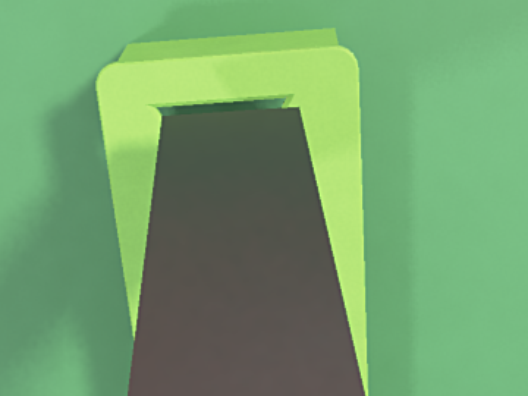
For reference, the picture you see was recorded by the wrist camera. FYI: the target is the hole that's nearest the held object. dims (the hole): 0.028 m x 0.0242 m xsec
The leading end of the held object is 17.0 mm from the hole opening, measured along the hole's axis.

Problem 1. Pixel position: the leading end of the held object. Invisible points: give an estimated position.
[233, 148]
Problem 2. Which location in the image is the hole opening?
[223, 140]
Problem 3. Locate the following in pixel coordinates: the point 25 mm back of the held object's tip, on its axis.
[235, 201]
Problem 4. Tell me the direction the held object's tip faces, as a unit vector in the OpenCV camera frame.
[-0.02, -0.50, 0.86]
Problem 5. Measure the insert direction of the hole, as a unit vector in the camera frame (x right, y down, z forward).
[0.04, -0.46, 0.89]
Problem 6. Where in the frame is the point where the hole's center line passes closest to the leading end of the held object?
[219, 167]
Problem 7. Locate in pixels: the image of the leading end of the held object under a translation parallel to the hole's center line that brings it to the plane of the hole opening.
[236, 122]
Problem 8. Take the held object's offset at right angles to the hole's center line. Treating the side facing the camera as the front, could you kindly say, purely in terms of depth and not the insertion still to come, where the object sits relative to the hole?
In front of it
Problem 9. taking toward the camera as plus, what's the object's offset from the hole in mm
+4 mm
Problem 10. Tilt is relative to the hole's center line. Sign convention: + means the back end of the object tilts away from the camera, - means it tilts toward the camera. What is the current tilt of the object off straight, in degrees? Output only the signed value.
+2.4
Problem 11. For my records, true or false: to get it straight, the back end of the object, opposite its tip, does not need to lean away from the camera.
True
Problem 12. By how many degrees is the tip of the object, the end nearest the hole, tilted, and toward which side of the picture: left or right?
3.9° to the left
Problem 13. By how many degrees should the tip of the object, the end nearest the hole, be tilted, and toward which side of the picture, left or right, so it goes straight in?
3.9° to the right
